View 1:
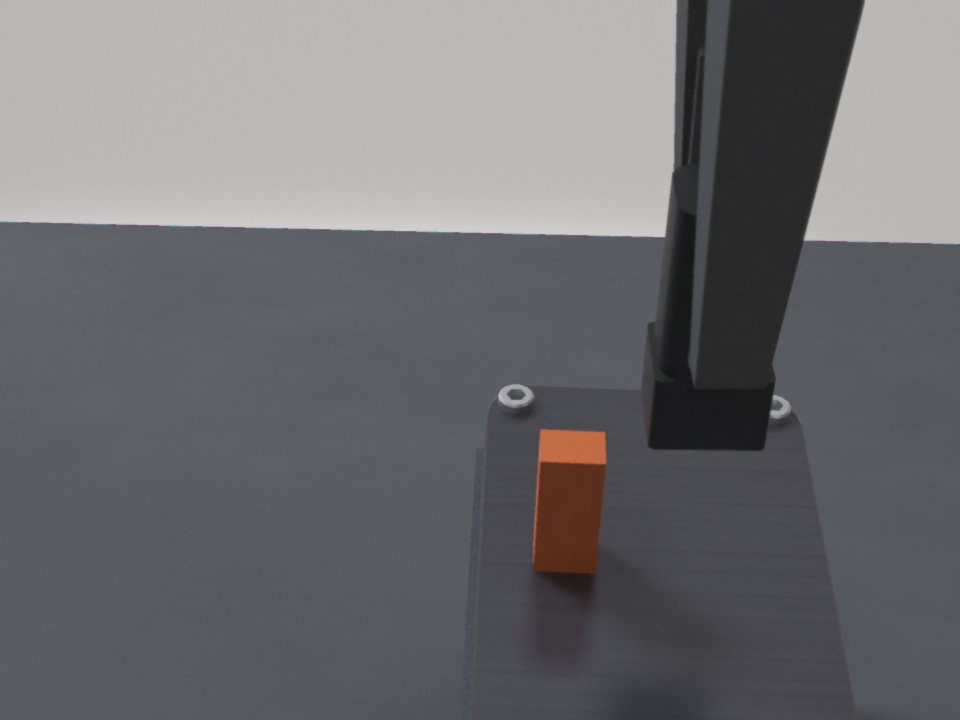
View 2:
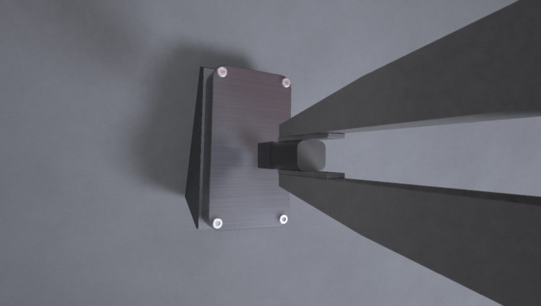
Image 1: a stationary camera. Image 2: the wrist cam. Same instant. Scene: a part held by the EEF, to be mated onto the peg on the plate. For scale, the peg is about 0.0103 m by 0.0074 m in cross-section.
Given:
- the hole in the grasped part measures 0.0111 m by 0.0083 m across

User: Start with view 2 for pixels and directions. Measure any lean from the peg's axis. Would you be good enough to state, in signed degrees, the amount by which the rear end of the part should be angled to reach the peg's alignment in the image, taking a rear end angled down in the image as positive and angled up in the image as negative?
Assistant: -2°
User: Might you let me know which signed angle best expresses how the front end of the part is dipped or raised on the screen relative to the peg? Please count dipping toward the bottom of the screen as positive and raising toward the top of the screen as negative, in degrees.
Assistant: -2°
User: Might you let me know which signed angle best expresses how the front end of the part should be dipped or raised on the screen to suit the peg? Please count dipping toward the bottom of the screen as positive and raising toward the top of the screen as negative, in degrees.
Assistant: +2°
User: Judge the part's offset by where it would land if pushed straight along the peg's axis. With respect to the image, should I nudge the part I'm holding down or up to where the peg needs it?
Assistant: down
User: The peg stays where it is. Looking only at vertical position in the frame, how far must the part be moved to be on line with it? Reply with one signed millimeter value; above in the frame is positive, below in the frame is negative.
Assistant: -5 mm
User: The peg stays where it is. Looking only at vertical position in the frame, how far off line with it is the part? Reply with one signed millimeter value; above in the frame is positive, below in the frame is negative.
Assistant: +5 mm
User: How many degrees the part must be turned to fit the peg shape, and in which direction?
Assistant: 2° clockwise
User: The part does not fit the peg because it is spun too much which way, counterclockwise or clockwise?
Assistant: counterclockwise
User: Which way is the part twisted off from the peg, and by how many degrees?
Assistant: Counterclockwise, 2°
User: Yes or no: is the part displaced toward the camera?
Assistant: Yes
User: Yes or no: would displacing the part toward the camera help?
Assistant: No
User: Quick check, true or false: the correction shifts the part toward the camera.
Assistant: False
